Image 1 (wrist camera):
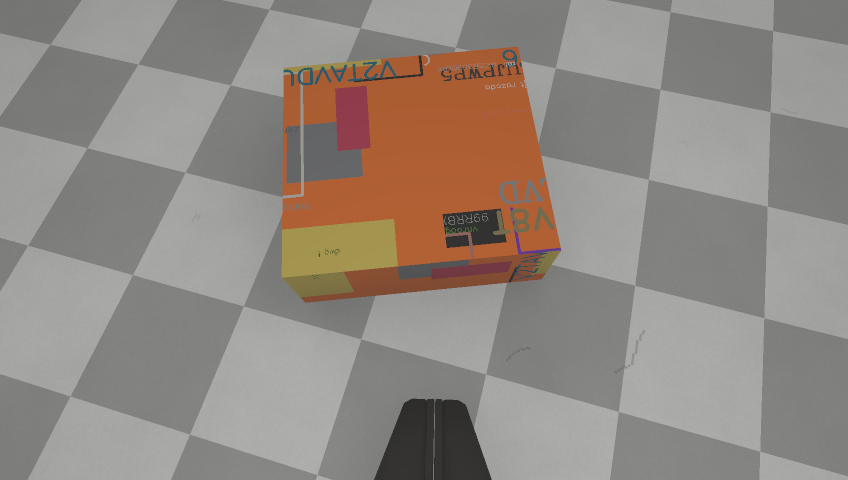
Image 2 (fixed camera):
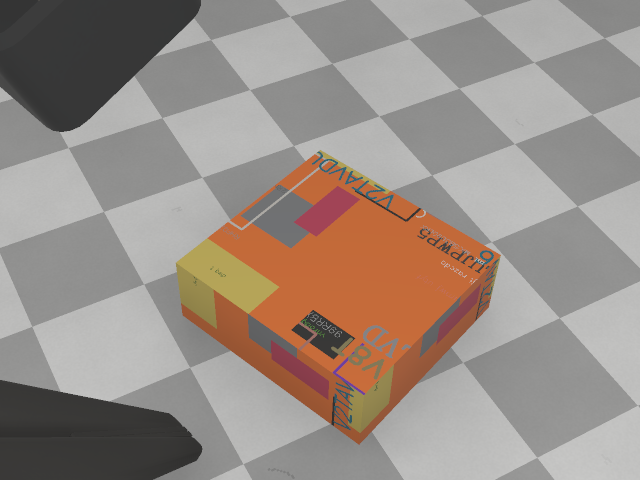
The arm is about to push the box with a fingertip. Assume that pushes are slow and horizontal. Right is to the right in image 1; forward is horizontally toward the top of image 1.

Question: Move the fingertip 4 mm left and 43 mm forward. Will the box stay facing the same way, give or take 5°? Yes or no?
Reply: Yes

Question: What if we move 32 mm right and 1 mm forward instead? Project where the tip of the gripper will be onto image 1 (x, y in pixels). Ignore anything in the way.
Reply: (559, 398)

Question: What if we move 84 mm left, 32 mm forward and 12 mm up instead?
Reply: (107, 271)

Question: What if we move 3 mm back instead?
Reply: (434, 418)
